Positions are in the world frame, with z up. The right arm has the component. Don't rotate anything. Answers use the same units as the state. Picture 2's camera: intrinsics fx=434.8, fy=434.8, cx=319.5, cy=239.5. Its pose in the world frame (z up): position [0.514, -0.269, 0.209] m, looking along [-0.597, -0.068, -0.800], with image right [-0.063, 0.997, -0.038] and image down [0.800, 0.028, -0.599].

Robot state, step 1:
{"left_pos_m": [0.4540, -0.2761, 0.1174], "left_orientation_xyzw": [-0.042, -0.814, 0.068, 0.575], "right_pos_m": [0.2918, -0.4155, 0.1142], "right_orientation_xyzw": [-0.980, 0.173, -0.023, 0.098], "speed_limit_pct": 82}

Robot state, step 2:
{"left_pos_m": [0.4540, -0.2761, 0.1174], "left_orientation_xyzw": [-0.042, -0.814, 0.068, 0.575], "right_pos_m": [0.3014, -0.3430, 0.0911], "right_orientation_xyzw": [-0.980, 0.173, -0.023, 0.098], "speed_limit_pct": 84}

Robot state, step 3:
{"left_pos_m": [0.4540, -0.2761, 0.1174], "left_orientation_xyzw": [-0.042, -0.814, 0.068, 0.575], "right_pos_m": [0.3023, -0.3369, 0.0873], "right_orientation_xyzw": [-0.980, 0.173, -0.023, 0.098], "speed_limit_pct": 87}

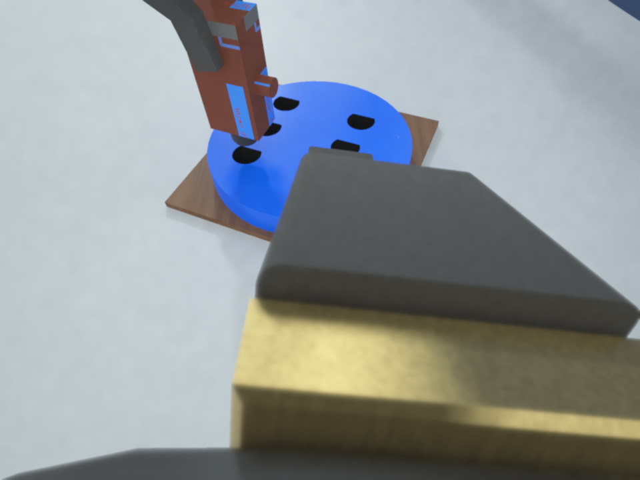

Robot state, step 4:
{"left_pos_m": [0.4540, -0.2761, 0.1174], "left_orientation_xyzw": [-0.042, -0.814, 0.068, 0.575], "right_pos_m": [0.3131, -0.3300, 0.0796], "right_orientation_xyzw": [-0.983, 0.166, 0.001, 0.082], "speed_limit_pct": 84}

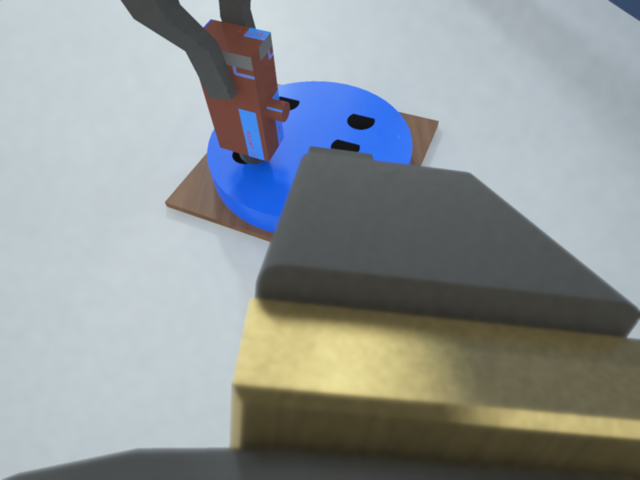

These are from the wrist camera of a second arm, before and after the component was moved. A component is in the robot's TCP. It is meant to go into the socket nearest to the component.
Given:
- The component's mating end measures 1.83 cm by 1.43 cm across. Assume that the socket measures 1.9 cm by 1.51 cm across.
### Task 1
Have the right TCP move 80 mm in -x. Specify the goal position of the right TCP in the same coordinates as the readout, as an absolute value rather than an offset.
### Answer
[0.2331, -0.3300, 0.0796]
